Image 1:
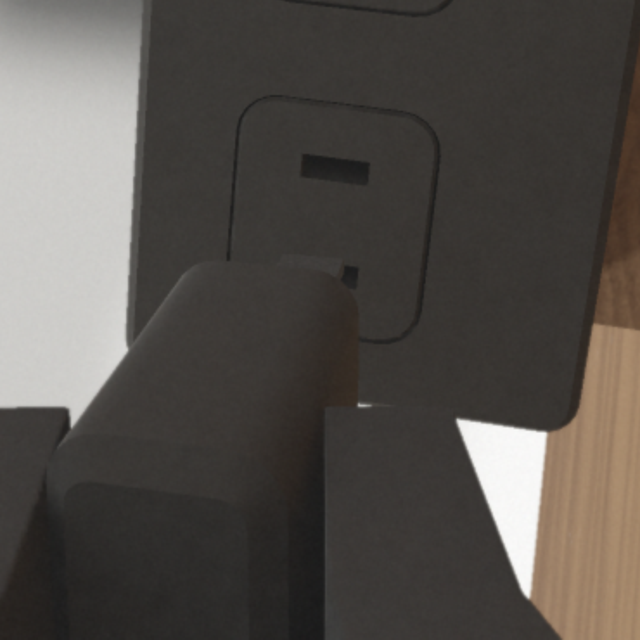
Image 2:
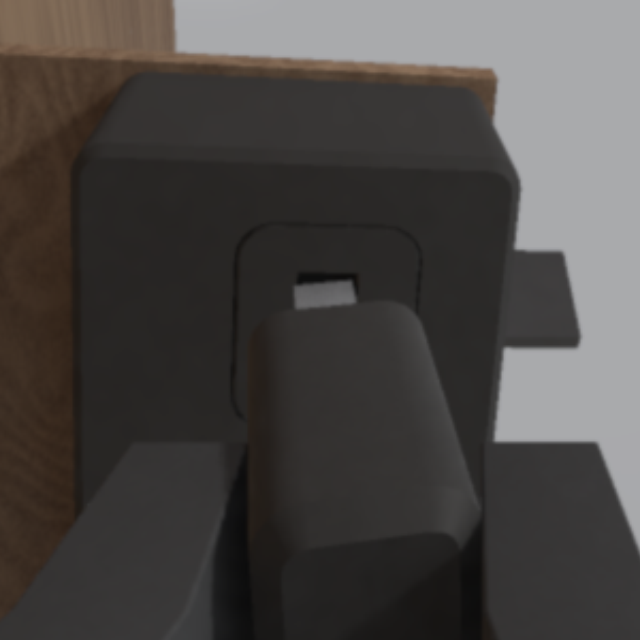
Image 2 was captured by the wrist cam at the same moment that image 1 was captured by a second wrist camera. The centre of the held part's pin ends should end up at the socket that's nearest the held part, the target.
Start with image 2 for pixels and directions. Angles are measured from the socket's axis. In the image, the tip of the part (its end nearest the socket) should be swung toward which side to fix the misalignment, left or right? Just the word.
right

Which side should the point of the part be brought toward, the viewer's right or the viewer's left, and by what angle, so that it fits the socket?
The viewer's right, 4°

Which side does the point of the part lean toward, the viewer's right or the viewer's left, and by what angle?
The viewer's left, 4°

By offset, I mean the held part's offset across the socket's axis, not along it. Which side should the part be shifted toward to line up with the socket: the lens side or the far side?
the far side

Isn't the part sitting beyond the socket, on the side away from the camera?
No

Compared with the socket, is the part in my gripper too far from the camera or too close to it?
It's too close to the camera.

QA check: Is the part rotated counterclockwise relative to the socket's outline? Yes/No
Yes

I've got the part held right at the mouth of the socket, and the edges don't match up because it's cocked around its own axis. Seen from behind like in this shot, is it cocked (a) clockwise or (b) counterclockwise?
b
